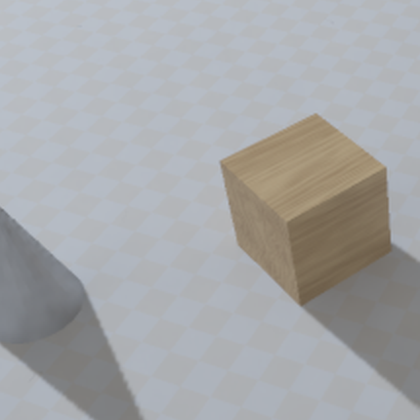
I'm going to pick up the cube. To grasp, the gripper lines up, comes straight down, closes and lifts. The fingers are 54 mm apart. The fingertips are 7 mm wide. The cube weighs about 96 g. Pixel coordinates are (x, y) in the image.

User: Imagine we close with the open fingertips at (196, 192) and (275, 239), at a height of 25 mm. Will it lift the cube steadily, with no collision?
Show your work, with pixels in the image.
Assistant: Way in: a finger hits the cube at (289, 197).
Answer: No
